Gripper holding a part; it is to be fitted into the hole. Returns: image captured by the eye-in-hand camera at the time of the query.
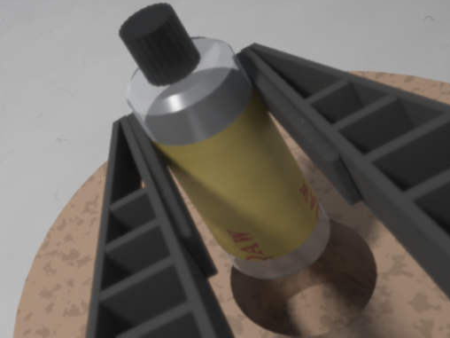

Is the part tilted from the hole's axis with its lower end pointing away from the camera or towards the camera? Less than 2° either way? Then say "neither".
neither

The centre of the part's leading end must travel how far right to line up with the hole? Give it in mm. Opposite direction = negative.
1

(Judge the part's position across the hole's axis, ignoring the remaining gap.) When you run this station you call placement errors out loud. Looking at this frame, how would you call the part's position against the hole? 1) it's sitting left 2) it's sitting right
1

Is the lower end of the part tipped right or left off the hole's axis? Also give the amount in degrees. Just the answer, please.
Right, 2°
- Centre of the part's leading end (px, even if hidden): (278,239)
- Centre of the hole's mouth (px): (299,271)
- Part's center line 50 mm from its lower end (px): (175,70)
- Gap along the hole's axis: 11 mm
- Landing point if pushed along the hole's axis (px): (296,272)
